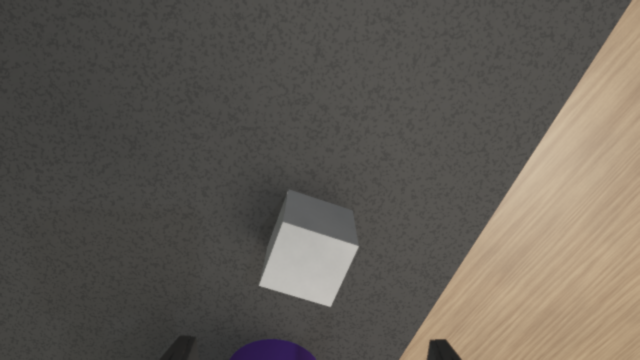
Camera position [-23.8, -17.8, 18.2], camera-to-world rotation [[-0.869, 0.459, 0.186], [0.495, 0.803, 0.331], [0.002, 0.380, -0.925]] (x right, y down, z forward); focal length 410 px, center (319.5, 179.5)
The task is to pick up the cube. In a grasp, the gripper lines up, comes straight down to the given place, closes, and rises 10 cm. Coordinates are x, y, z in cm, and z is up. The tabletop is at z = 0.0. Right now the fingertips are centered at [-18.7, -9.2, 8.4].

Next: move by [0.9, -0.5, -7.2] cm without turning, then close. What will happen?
It's held firmly, and lifts cleanly.

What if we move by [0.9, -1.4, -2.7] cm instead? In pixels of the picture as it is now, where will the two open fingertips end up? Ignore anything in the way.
[175, 282] and [370, 285]

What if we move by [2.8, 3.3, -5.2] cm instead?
[221, 337] and [374, 339]

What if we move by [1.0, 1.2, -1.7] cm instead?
[208, 348] and [403, 351]
